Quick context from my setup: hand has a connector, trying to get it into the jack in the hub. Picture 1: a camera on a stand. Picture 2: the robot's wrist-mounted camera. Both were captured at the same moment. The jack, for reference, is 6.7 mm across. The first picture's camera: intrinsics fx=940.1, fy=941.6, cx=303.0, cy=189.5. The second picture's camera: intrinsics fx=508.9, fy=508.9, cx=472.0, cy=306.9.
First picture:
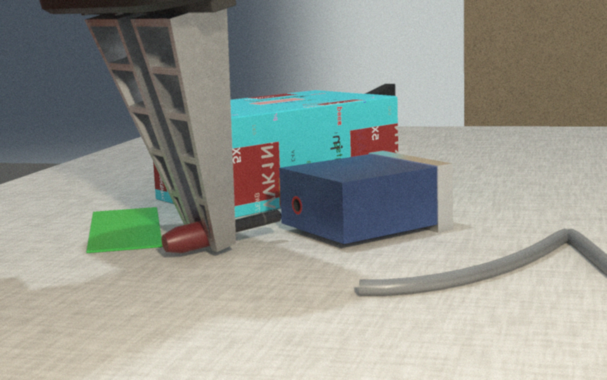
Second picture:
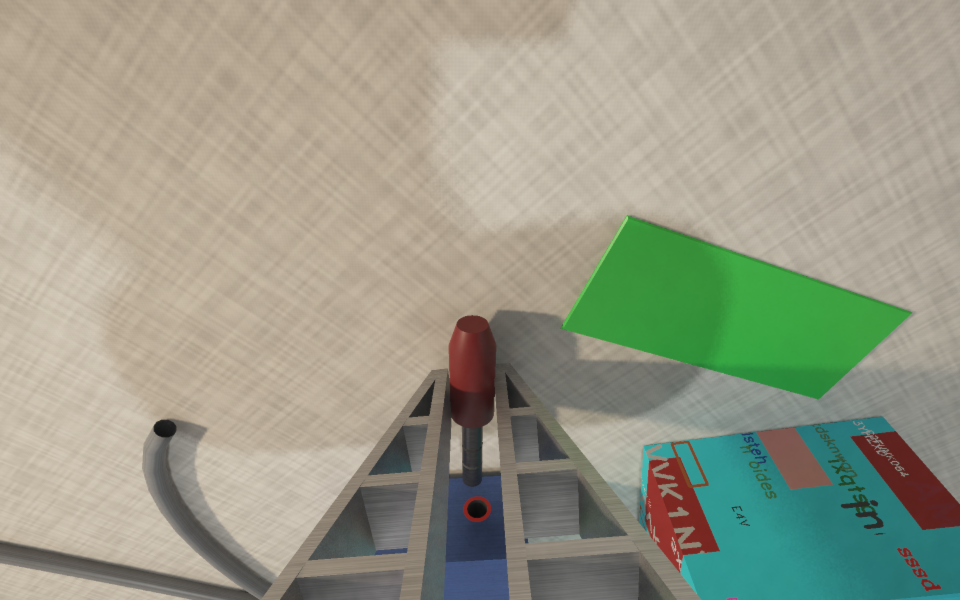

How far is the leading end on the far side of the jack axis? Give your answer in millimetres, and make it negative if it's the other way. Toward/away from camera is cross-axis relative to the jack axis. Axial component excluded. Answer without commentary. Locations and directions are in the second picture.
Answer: 3.2
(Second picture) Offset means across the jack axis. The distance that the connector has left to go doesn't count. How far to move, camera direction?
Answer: 3.2 mm toward the camera.
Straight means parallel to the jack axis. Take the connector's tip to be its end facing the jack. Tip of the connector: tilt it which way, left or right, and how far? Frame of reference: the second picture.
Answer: 4° to the right
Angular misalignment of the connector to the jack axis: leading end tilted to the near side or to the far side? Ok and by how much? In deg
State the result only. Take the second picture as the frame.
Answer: 4 degrees to the near side
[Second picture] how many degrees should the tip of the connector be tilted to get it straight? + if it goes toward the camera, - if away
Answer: -4°
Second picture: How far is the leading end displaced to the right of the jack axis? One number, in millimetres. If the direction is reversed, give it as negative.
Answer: -0.8
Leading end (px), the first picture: [279, 215]
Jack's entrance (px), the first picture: [296, 205]
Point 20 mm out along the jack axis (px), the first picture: [262, 211]
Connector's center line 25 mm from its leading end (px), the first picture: [234, 226]
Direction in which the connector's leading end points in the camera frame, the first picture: [0.86, -0.20, 0.47]
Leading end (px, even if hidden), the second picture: [472, 480]
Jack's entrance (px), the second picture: [477, 508]
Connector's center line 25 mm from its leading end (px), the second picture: [472, 424]
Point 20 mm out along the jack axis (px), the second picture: [473, 472]
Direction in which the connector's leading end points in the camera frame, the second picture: [0.00, 0.85, 0.53]
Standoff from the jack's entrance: 11.1 mm
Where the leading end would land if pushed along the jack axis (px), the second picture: [474, 500]
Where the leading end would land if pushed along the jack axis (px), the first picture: [298, 211]
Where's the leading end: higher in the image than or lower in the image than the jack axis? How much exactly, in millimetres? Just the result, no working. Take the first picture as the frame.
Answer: 3.3 mm lower
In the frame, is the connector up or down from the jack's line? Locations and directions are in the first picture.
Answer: It's down from the line in the frame.
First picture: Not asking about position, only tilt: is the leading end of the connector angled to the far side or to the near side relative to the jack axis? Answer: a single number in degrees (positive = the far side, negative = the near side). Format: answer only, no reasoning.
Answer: -4
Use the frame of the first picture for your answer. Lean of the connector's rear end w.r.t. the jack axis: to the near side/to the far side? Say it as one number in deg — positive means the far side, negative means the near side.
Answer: 4
